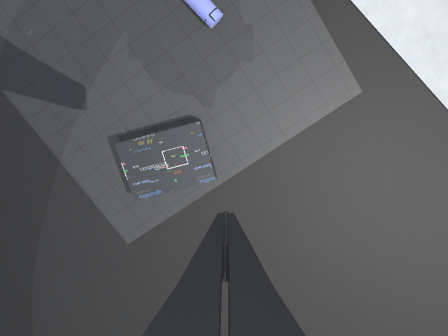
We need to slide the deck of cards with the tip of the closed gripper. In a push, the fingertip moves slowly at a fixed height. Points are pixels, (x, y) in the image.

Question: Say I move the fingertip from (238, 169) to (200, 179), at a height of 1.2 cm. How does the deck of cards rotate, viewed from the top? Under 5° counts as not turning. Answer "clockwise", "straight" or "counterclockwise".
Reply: clockwise

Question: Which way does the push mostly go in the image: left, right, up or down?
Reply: left
